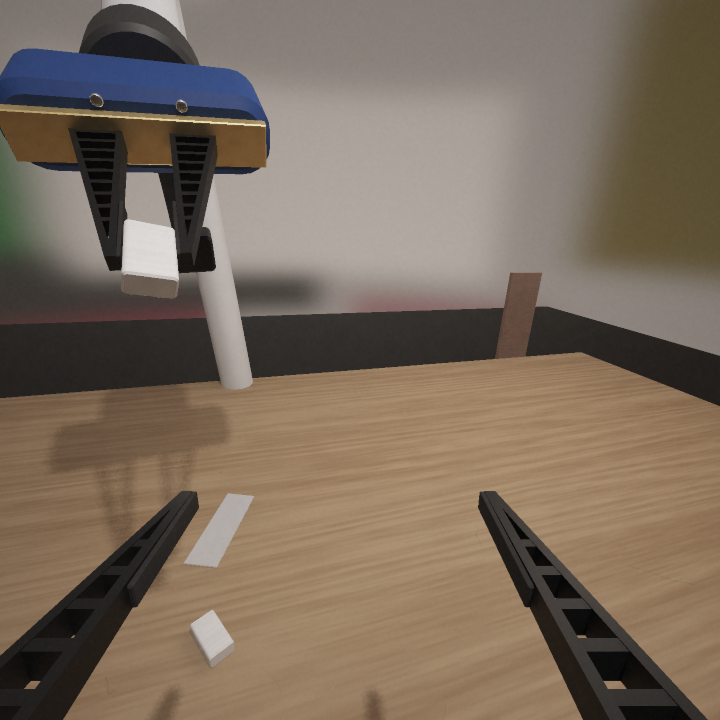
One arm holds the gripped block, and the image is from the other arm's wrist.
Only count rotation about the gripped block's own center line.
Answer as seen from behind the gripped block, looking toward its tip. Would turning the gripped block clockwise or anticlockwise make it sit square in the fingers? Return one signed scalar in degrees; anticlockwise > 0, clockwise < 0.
-16
